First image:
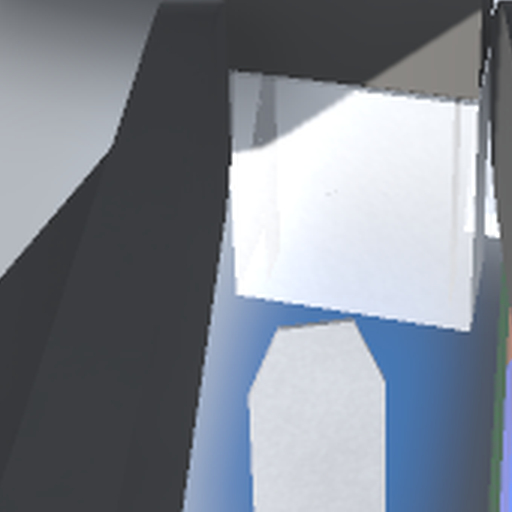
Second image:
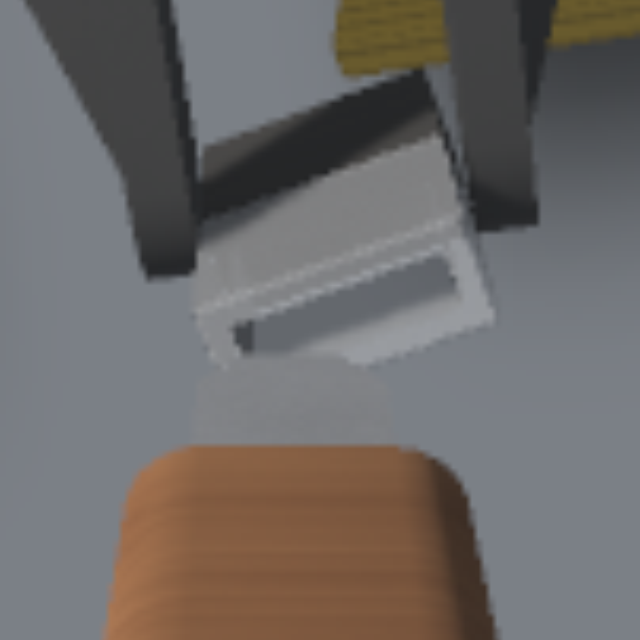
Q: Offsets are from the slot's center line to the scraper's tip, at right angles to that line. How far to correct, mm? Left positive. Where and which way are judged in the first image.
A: -4 mm

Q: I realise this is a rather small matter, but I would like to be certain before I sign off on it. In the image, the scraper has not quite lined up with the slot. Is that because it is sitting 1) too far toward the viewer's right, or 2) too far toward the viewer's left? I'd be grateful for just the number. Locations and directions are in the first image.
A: 2

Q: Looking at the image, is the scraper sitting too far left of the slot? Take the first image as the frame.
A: Yes

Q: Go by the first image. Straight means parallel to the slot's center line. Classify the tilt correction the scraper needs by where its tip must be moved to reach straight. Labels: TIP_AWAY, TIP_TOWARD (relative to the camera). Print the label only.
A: TIP_TOWARD

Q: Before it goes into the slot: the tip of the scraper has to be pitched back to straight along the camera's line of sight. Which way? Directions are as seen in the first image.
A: Toward the lens

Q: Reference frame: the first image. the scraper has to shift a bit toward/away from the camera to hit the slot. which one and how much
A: toward, 1 mm
